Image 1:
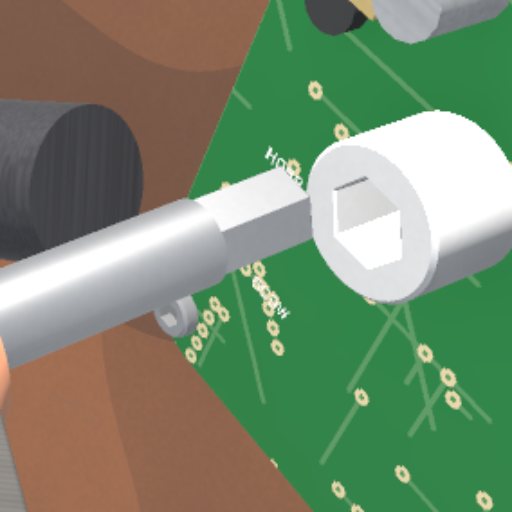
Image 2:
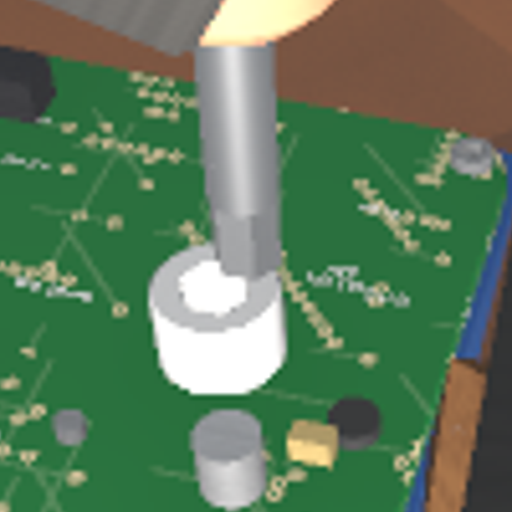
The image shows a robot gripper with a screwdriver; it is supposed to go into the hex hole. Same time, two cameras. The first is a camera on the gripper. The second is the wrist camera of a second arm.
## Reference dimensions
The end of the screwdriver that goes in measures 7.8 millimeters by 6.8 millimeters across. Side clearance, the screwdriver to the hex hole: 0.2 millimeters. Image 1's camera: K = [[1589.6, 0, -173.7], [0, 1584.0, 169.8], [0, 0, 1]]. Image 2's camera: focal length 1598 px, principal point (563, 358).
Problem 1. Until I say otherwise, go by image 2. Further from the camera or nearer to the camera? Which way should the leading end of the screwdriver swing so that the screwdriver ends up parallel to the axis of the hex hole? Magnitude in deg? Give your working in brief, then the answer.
Leading end at (248, 261)
30 mm back along its center line: (232, 36)
If it were straight, that would be at (224, 46)
The difference has a component of 9.9 px further from the camera
At about 6.39 px/mm, that's 9.9 / 6.39 = 1.5 mm
Its rear end leans asin(1.5 / 30) = 3° that way, so its leading end points nearer to the camera
Answer: 3° further

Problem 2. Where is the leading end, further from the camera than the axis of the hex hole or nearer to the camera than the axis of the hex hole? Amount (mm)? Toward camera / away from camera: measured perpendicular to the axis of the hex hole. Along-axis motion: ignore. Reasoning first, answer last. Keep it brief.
Image 2: leading end at (248, 261), hex hole at (215, 287)
Image 1: leading end at (287, 206), hex hole at (366, 223)
Let g be the gap along the axis, d the offset away from image 2's camera, and s the offset to the right in image 2
s ≈ 4.0 mm
In image 2 it looks 2.4 mm out along the axis: 0.69 g + 0.72 d - 0.01 s = 2.4
In image 1 it looks -3.8 mm across the axis (down is positive): 0.8 d - 0.6 s = -3.8
Solving: g = 5.4 mm, d = -1.7 mm
Answer: 1.7 mm nearer
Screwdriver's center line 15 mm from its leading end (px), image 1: (149, 260)
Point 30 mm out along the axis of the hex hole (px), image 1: (91, 327)
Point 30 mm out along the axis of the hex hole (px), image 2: (188, 81)
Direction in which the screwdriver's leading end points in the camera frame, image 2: [-0.09, 0.70, 0.71]
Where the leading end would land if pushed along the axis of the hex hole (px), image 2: (251, 294)
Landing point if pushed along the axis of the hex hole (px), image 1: (333, 189)

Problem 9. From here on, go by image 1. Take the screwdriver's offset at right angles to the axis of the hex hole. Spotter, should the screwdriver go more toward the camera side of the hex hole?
Yes

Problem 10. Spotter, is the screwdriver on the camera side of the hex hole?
No

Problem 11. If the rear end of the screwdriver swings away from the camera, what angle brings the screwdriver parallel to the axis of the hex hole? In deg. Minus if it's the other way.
-3

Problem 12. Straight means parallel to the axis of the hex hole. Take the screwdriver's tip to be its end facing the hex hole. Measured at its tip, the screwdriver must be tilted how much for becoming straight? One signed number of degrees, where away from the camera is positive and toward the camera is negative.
+3°
